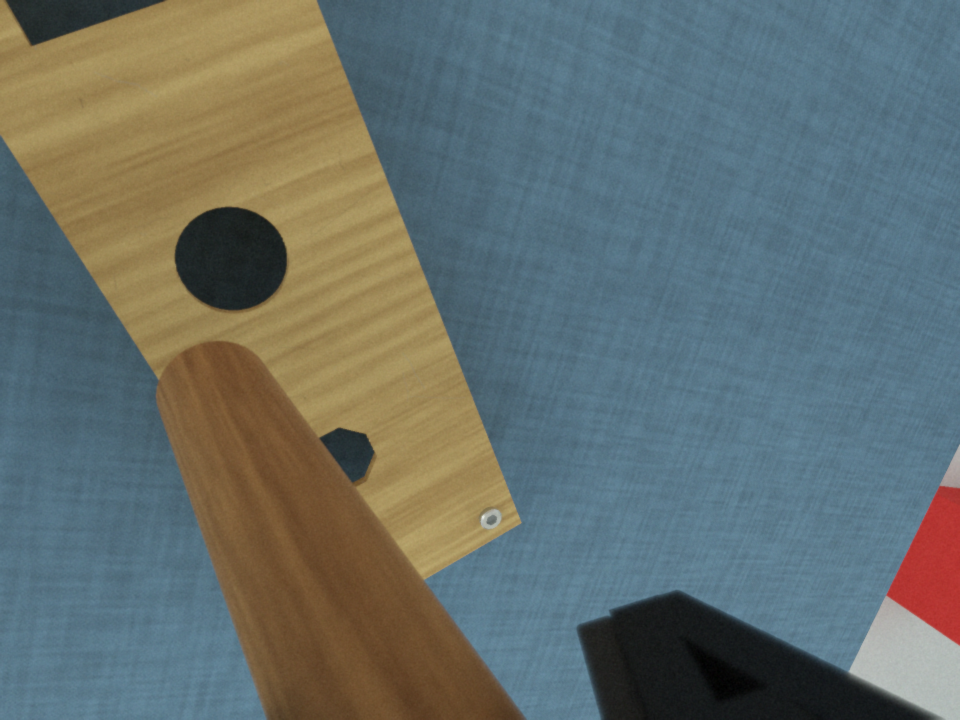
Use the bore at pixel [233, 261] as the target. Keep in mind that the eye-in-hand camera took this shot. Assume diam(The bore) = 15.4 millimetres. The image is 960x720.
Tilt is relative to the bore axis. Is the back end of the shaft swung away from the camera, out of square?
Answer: Yes
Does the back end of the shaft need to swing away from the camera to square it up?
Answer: No
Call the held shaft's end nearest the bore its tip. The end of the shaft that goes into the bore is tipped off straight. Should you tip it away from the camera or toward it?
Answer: away
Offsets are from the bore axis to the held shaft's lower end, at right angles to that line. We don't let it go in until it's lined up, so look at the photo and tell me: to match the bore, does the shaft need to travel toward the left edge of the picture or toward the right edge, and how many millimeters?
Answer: Toward the right edge, 5.8 mm
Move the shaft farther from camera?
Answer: No
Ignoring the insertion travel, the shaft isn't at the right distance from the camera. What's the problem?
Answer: It's too far from the camera.
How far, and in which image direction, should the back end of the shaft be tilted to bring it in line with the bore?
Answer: 8° to the left
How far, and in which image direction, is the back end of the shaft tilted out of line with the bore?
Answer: 8° to the right
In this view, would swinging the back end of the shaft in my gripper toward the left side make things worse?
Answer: No
